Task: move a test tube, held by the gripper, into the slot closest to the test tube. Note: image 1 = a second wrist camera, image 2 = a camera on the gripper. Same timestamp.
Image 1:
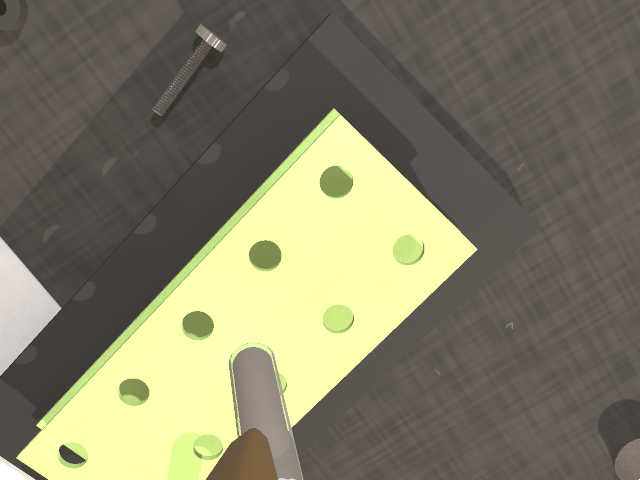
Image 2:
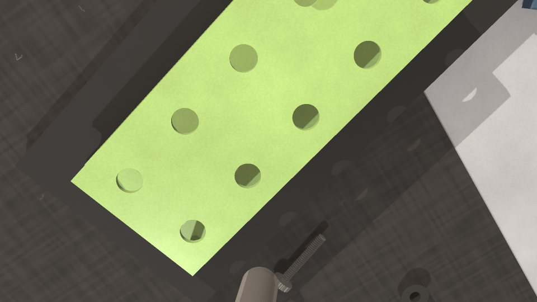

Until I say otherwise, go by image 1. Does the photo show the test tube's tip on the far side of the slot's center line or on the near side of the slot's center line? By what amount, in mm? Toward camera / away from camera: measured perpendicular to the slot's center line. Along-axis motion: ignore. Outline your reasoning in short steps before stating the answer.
Image 1: tip at x=251, y=359, slot at x=265, y=255
Image 2: tip at x=260, y=283, slot at x=247, y=176
Let g be the gap along the axis, d the offset away from image 1's camera, and s the offset to the right in image 1
s ≈ -2.2 mm
In image 1 it looks 24.5 mm out along the axis: 0.32 g + 0.95 d + 0.01 s = 24.5
In image 2 it looks 31.9 mm out along the axis: 0.35 g - 0.93 d - 0.11 s = 31.9
Solving: g = 83.9 mm, d = -2.5 mm
=> Near side, 2.5 mm

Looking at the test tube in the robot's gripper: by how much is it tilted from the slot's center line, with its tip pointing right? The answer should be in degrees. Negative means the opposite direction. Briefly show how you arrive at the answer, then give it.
Tip at x=251, y=359
20 mm back along its center line: x=261, y=416
If it were straight, that would be at x=248, y=405
The difference has a component of 14.0 px right
At about 4.87 px/mm, that's 14.0 / 4.87 = 2.9 mm
Its rear end leans asin(2.9 / 20) = 8° that way, so its tip points left
=> -8

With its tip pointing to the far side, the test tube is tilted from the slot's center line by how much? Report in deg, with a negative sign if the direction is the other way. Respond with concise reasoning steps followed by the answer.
If it were straight, the test tube would be seen about 28° from end-on
It's seen about 36° from end-on
Its rear end leans 36 - 28 = 8° to the far side, so its tip points to the near side
=> -8
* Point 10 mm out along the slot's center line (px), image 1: x=264, y=265
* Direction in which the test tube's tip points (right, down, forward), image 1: [-0.20, -0.43, 0.88]
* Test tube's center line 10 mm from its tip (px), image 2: x=256, y=297
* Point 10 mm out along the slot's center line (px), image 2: x=248, y=184
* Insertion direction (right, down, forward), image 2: [-0.06, -0.30, 0.95]
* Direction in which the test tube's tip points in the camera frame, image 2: [0.08, -0.16, 0.98]
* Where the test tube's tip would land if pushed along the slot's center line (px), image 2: x=252, y=181
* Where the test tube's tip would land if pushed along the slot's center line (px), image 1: x=259, y=249

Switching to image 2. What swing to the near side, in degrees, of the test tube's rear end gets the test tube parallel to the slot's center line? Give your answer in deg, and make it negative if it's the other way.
-9

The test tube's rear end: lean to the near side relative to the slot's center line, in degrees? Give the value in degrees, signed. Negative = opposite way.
9
